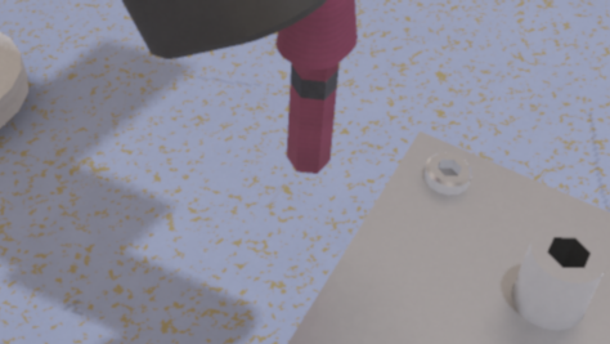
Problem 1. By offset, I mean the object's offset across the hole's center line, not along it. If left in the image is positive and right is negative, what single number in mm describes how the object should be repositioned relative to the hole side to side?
-28.3 mm

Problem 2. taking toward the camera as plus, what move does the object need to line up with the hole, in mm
+1.6 mm

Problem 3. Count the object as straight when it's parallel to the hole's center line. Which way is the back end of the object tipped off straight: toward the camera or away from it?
The back end is tipped toward the camera.

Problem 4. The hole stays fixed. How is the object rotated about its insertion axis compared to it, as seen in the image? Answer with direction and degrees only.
clockwise 9 degrees

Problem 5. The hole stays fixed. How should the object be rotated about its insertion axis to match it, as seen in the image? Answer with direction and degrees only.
counterclockwise 9 degrees

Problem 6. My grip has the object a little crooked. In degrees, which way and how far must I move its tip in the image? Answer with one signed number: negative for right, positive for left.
4°

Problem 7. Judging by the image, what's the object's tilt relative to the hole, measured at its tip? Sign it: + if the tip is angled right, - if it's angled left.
4°
